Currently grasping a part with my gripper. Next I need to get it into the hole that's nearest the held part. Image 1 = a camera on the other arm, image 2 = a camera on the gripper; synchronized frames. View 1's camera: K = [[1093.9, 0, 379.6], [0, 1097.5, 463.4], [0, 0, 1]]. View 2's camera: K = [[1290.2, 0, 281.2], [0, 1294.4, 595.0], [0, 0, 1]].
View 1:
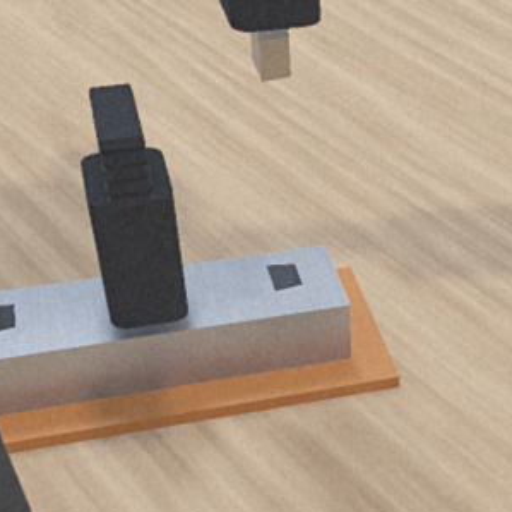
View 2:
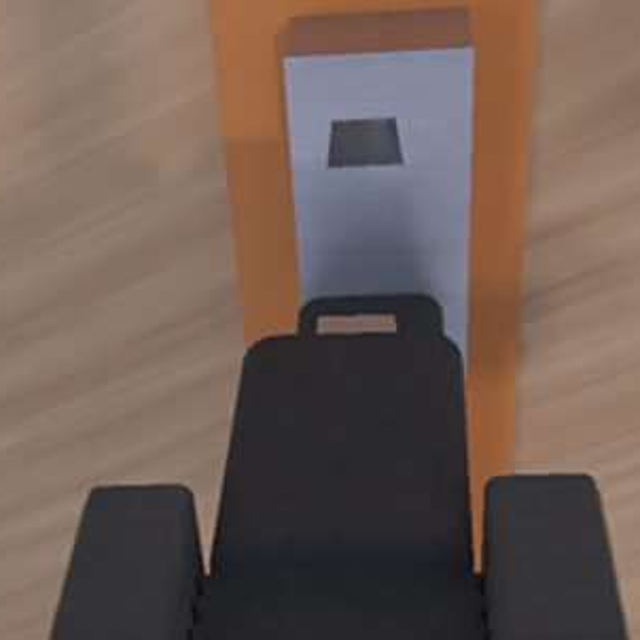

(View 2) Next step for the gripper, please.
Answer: It's lined up and straight, so guide it straight in.
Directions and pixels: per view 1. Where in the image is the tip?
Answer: (271, 70)
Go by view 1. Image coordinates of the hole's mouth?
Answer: (284, 276)
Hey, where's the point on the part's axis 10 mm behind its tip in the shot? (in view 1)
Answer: (269, 23)
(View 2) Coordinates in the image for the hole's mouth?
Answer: (364, 142)
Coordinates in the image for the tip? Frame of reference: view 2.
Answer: (357, 339)
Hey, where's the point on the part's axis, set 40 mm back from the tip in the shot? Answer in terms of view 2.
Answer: (344, 570)
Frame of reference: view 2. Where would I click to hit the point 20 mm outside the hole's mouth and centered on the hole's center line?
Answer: (361, 206)
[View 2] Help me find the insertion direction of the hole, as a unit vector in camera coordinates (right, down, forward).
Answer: [0.06, -0.68, 0.73]
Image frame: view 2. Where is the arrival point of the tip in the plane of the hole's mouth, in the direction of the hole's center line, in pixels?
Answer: (364, 144)
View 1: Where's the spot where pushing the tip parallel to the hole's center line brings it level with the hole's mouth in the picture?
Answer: (283, 276)
